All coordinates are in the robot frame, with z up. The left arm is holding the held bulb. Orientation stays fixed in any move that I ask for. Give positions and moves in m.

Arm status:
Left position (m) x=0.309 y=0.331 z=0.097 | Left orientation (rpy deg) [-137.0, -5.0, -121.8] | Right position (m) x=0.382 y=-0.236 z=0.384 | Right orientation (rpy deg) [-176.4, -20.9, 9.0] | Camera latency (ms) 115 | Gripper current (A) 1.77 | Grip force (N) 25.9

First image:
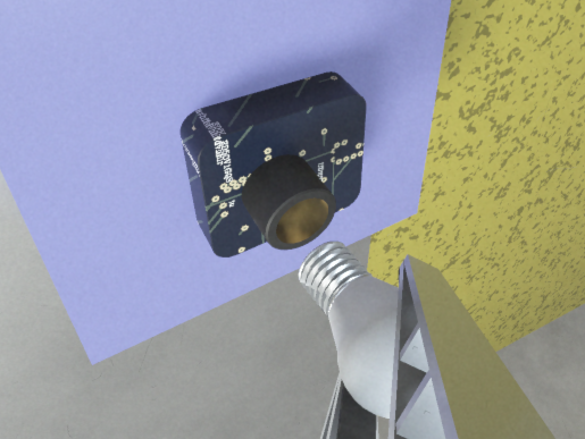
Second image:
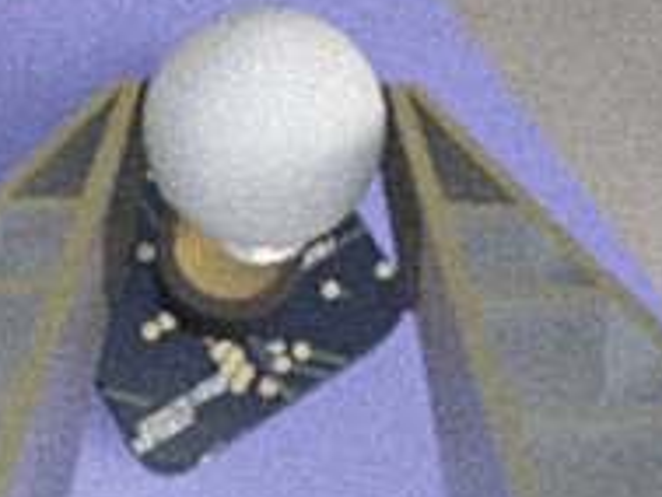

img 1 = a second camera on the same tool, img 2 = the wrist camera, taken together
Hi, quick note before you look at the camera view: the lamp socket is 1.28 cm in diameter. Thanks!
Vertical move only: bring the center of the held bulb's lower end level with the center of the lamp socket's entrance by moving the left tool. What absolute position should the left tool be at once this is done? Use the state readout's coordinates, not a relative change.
x=0.309 y=0.331 z=0.087
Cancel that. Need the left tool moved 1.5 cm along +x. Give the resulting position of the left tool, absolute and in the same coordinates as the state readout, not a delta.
x=0.324 y=0.331 z=0.097
